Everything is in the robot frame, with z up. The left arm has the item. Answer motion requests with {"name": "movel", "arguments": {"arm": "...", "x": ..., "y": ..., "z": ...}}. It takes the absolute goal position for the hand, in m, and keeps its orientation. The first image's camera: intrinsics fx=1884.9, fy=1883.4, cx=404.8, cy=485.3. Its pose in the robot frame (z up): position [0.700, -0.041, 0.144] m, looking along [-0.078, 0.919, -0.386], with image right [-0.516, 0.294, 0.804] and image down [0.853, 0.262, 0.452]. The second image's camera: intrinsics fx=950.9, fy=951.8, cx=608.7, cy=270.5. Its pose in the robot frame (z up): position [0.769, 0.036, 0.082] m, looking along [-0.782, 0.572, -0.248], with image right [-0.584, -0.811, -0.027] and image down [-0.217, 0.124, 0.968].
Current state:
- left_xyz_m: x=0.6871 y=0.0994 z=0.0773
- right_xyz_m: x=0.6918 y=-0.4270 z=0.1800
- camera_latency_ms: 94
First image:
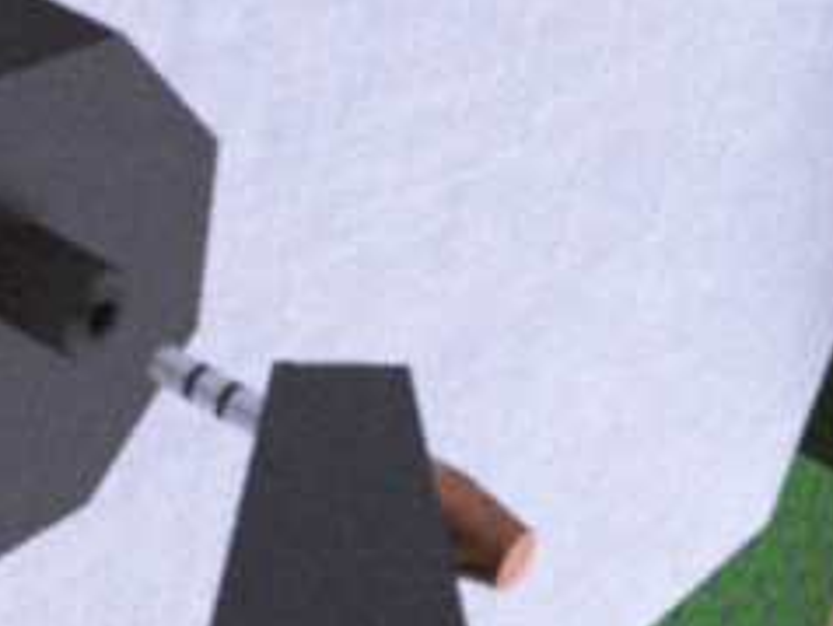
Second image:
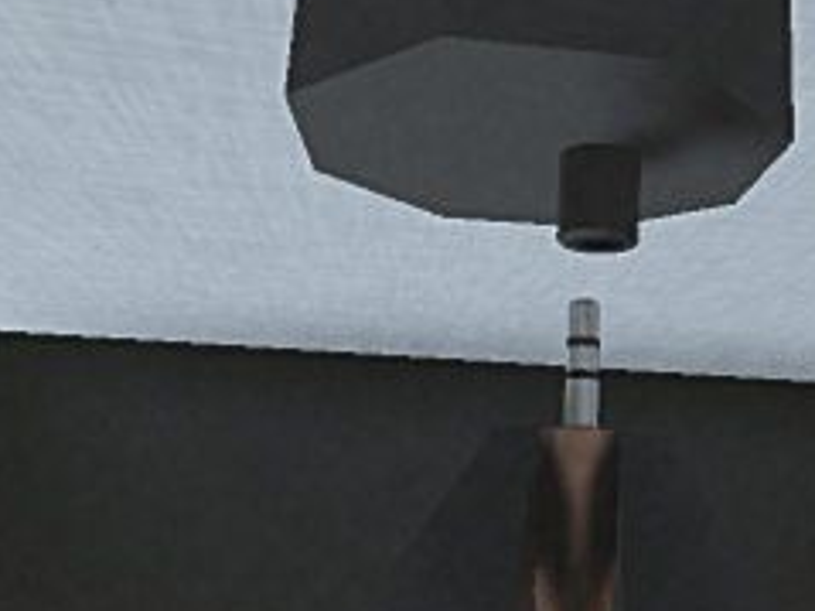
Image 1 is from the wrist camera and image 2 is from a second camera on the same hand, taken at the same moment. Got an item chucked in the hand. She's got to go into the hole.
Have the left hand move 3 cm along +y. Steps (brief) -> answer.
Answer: Now at x=0.6871 y=0.0994 z=0.0773
Move by x=0.0000 y=0.0300 z=0.0000
x: 0.6871 + 0.0000 = 0.6871
y: 0.0994 + 0.0300 = 0.1294
z: 0.0773 + 0.0000 = 0.0773
Final answer: {"name": "movel", "arguments": {"arm": "left", "x": 0.6871, "y": 0.1294, "z": 0.0773}}
